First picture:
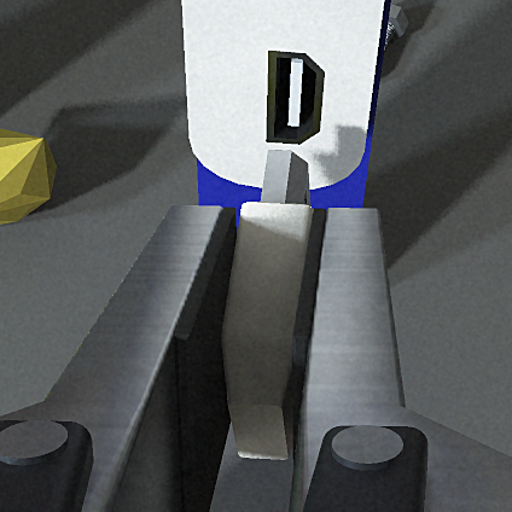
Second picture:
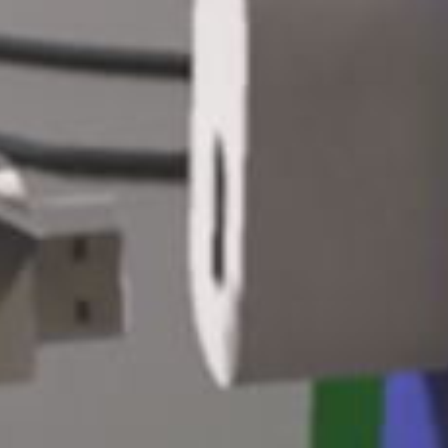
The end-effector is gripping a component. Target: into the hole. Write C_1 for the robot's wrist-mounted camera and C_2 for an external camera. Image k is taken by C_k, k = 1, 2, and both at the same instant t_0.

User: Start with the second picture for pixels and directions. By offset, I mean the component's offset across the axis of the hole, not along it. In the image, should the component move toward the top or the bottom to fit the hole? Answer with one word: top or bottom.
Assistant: top
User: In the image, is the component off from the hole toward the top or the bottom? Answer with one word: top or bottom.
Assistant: bottom
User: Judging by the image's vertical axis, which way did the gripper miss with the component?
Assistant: Down
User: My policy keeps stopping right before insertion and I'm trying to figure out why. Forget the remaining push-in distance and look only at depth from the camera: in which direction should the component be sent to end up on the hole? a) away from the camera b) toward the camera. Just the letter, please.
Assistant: b
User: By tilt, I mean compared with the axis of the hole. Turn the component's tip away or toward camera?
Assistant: away
